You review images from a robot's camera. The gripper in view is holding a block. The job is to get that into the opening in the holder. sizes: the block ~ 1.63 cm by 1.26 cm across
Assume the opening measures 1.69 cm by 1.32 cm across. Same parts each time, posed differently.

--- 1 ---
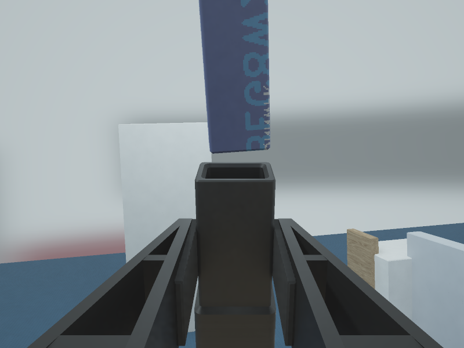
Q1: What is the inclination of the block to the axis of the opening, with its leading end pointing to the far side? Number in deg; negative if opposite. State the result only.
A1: 2

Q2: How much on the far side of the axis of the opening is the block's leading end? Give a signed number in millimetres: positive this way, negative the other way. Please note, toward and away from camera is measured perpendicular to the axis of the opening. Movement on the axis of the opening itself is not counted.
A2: -1.4

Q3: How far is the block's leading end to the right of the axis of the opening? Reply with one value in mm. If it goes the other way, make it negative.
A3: 0.9

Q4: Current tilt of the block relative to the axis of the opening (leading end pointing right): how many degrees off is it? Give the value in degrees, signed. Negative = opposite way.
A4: 3
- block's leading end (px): (238, 146)
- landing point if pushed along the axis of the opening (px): (238, 171)

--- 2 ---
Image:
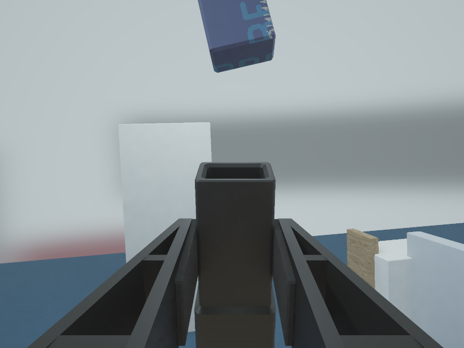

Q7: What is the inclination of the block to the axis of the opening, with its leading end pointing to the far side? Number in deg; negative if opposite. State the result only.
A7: -28

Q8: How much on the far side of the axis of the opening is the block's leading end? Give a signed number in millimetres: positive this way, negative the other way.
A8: -4.9

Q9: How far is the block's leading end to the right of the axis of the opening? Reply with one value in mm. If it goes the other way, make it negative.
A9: 2.2

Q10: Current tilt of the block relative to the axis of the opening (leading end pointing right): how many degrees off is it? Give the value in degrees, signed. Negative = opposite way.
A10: 13
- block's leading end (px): (243, 56)
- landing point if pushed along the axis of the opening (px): (242, 175)

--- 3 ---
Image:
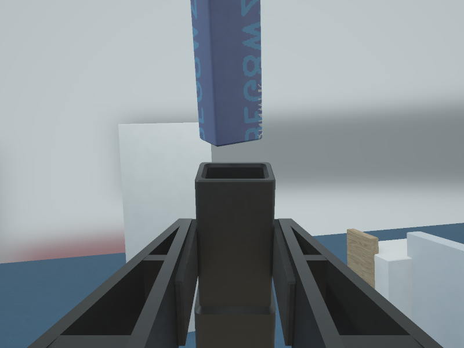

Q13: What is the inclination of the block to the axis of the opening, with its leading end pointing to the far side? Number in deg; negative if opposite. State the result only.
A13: 1

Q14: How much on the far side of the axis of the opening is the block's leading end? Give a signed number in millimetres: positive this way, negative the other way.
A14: 11.3

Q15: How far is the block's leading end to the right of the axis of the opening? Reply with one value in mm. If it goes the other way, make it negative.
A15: -1.3

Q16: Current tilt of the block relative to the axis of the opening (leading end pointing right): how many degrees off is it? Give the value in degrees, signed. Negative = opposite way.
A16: 2
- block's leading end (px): (230, 139)
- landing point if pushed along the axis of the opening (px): (230, 160)
